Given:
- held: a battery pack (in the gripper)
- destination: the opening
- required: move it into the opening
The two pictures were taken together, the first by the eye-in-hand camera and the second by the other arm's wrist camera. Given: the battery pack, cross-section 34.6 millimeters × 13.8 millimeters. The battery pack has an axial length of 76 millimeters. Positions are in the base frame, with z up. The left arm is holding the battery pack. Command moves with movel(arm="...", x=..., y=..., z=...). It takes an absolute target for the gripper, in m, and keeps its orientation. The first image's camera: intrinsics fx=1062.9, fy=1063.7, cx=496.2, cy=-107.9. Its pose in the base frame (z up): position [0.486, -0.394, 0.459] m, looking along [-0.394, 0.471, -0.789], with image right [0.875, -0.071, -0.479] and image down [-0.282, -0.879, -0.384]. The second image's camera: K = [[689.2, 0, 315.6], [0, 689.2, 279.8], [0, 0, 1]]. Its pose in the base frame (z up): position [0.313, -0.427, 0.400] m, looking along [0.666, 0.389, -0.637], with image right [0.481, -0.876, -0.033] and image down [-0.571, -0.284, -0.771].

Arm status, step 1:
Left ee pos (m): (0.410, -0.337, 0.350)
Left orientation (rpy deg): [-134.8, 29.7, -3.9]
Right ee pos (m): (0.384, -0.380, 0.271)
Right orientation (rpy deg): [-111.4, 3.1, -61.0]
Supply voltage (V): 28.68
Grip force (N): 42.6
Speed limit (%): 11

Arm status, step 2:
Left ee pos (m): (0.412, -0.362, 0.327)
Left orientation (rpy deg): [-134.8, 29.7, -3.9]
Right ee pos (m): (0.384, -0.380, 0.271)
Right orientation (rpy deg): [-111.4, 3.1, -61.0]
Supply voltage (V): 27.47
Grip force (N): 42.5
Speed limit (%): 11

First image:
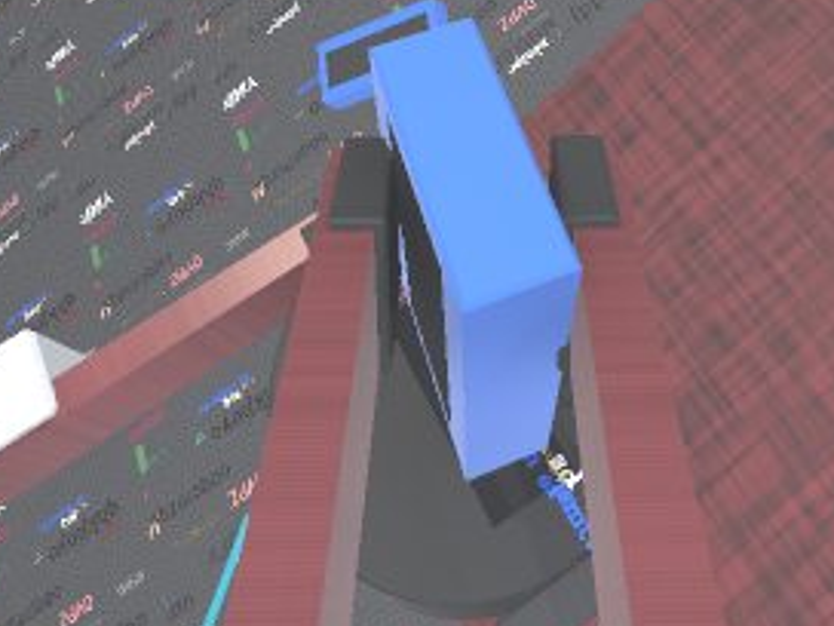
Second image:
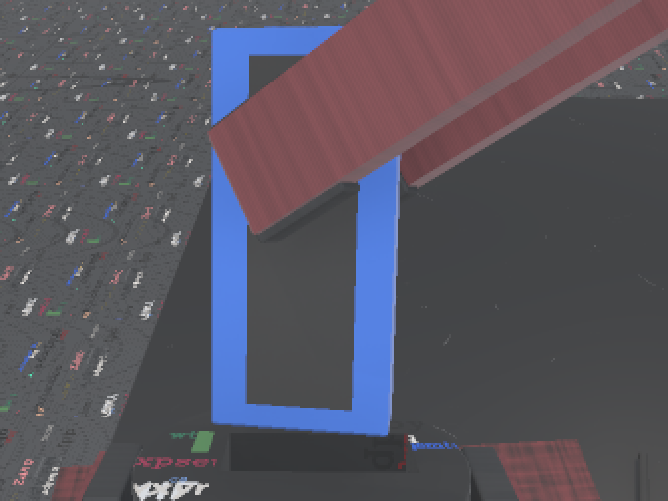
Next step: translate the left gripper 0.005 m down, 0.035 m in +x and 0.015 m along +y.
movel(arm="left", x=0.447, y=-0.347, z=0.322)

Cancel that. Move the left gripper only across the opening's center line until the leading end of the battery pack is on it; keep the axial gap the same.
movel(arm="left", x=0.413, y=-0.365, z=0.327)
